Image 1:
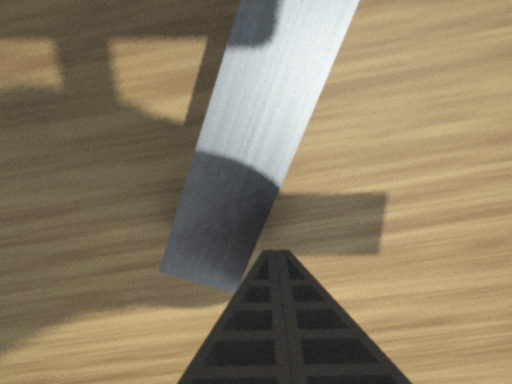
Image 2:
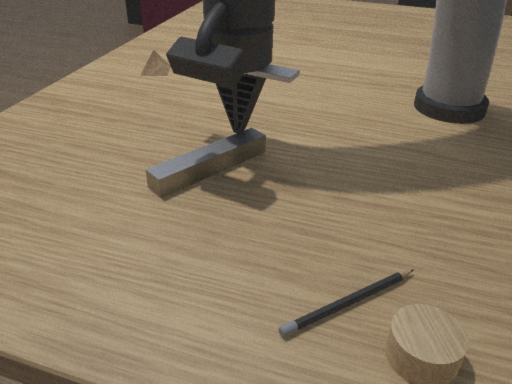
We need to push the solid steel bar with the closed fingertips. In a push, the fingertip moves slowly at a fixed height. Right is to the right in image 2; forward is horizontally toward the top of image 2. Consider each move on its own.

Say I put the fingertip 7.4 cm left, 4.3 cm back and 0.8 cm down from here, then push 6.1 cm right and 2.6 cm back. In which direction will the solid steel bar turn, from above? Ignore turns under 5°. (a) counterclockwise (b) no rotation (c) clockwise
a

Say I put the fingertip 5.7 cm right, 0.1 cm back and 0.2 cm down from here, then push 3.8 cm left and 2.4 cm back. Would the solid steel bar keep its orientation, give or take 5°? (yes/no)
yes

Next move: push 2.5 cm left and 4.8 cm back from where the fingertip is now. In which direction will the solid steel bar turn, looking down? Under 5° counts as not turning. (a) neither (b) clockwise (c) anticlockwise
b

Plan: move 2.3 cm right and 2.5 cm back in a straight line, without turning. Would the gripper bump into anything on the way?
Yes

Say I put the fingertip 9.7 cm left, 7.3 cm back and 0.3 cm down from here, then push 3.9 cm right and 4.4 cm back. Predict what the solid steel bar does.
It slides, and turns counterclockwise by about 30° (seen from above).

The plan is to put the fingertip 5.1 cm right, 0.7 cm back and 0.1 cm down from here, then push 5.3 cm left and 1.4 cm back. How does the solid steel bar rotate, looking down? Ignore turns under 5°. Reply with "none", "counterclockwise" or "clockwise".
counterclockwise

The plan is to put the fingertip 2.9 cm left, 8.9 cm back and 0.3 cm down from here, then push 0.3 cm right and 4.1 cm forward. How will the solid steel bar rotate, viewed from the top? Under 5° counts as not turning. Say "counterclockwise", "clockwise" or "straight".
straight

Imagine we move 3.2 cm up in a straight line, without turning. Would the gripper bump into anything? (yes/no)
no

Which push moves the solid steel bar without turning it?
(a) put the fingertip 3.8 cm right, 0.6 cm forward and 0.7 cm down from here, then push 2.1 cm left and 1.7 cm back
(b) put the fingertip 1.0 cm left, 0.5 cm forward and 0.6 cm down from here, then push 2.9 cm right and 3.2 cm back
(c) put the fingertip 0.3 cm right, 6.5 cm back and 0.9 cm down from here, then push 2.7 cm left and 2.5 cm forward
(a)

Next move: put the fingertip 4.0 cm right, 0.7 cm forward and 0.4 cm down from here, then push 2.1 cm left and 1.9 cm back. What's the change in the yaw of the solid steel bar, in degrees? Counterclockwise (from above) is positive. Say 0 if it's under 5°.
0

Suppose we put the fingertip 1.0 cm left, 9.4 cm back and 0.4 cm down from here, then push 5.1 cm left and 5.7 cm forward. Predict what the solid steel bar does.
It slides, and turns clockwise by about 40° (seen from above).

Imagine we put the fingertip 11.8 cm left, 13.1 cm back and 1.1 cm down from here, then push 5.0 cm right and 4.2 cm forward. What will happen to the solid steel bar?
It slides along with almost no turn.
